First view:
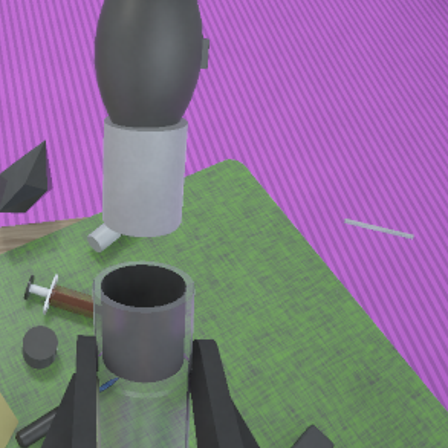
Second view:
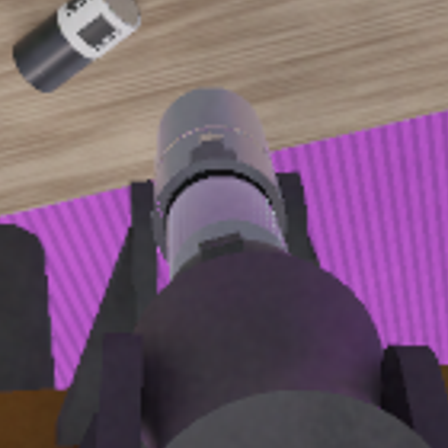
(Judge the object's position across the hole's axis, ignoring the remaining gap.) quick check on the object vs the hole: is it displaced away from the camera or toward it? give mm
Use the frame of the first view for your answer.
away from the camera, 3 mm
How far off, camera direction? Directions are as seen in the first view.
3 mm too far from the camera.
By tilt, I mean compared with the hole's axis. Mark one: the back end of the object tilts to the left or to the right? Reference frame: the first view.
right
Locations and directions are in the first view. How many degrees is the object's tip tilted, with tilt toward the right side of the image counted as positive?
-2.1°
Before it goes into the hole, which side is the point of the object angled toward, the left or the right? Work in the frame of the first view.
It's angled toward the left.
